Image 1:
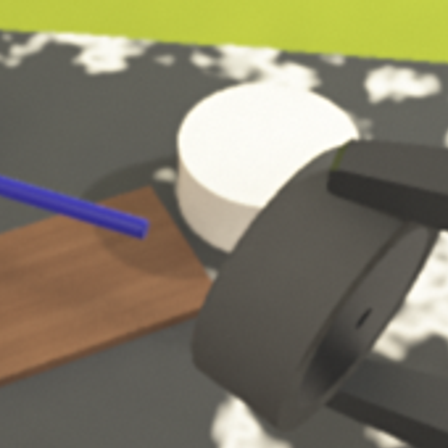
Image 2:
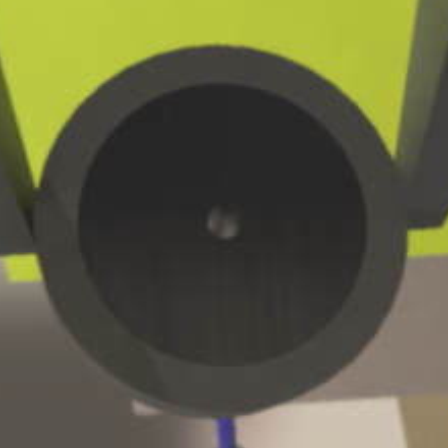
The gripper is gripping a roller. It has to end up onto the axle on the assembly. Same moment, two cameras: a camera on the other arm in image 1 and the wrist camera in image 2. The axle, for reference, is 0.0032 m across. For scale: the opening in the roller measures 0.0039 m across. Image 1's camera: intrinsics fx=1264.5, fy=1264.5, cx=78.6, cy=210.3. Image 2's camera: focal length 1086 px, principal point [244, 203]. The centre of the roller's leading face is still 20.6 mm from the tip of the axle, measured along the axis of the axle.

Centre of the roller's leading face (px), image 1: [274, 257]
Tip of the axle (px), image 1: [145, 230]
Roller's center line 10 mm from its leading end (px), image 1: [327, 293]
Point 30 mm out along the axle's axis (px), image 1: [328, 285]
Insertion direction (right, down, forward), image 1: [-0.91, -0.28, 0.32]
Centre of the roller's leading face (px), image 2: [211, 250]
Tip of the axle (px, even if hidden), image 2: [219, 334]
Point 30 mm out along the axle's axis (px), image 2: [211, 228]
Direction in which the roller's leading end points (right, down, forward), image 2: [-0.12, 0.24, 0.96]
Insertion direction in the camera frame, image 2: [0.01, 0.52, 0.86]
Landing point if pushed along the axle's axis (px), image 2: [216, 320]
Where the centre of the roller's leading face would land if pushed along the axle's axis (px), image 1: [150, 219]
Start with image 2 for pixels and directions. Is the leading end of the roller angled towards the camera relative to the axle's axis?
No
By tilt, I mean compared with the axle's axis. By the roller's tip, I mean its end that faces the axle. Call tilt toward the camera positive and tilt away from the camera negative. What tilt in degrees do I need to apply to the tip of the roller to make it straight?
+18°
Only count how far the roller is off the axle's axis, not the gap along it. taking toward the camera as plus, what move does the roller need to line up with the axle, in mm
+2.2 mm
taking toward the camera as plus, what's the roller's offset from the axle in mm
-2.2 mm
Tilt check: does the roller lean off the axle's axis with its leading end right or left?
Left
